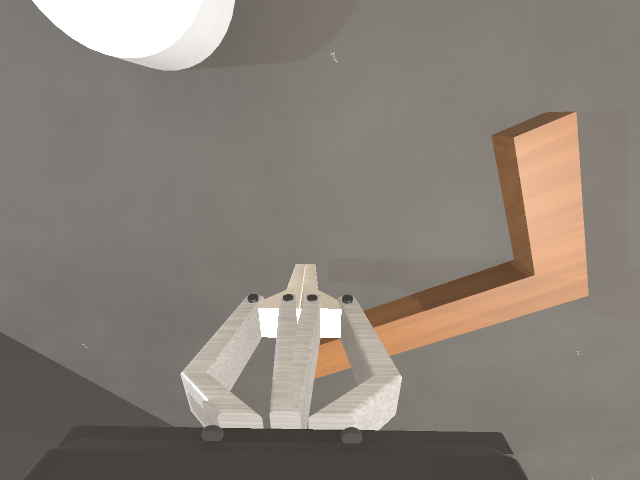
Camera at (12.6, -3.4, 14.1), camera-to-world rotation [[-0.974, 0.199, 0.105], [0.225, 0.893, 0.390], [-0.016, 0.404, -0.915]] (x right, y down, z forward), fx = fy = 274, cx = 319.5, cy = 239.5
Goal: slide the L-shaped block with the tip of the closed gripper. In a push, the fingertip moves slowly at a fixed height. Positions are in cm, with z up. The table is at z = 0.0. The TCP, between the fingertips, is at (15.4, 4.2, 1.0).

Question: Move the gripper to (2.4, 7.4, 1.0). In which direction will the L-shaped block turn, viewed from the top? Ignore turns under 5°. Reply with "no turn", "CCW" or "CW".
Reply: CW
